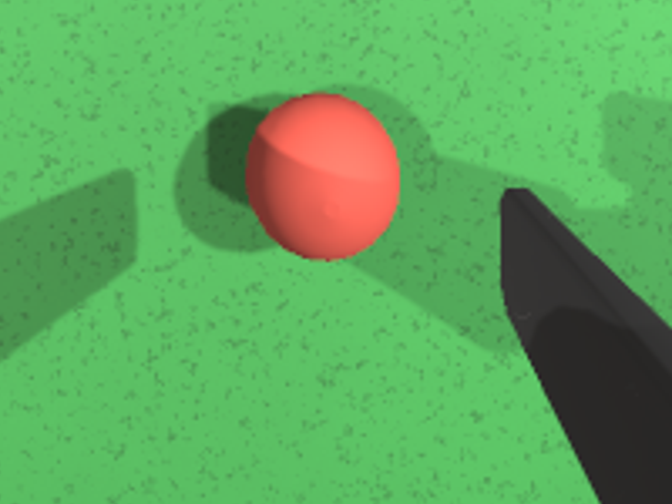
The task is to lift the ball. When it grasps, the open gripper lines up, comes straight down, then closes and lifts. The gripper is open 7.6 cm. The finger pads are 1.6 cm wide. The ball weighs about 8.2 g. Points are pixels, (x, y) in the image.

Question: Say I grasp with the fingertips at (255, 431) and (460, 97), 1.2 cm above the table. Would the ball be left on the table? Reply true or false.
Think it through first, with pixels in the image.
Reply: Way in: clear.
The fingers overlap it by 1.5 cm from their tips.
They only catch its edge, so the first finger pushes it aside.
Answer: true
